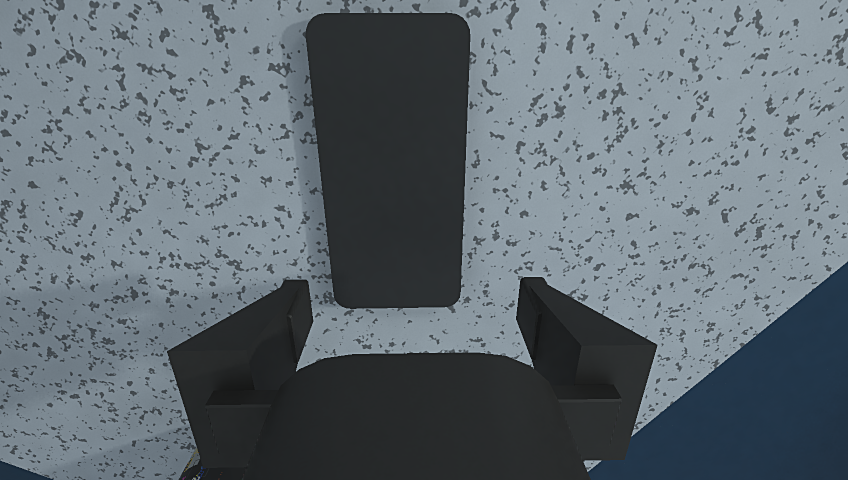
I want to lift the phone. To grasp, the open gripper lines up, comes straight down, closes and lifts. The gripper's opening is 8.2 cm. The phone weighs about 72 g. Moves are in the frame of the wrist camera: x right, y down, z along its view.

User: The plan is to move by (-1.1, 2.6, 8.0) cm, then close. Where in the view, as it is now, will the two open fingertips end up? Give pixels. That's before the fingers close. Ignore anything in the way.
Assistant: (328, 326) and (468, 324)

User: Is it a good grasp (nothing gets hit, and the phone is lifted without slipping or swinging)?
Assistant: No.
